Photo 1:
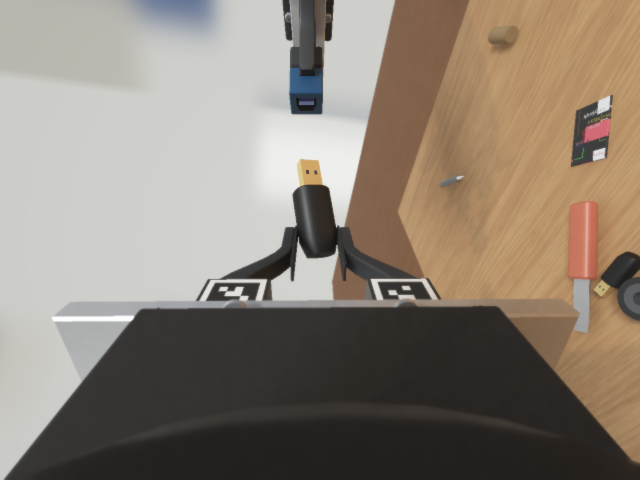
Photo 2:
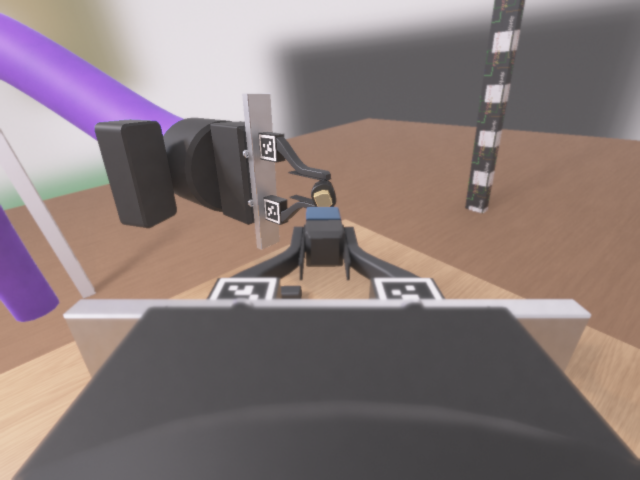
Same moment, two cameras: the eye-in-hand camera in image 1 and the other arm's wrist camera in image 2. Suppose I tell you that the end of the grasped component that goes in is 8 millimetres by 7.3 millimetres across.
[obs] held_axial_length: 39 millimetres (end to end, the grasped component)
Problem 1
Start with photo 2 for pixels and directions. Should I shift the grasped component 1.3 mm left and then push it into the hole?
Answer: No. Swing the grasped component's back end 8.7 degrees toward the camera, pivoting on its tip. Twist it 22.0 degrees counterclockwise, as seen from its back end. Then make that move, and slide it straight in.
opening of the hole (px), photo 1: (306, 104)
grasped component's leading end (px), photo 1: (306, 163)
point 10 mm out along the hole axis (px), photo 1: (306, 124)
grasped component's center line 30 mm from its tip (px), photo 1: (317, 234)
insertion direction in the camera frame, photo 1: [-0.01, -0.96, 0.29]
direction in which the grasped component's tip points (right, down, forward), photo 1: [-0.15, -0.96, 0.24]
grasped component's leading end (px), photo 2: (323, 201)
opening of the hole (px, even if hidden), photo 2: (322, 222)
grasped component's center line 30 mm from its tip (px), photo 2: (324, 192)
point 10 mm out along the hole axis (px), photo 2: (321, 214)
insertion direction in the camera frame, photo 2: [0.02, 0.43, -0.90]
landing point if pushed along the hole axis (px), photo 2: (325, 222)
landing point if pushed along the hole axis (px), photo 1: (306, 106)
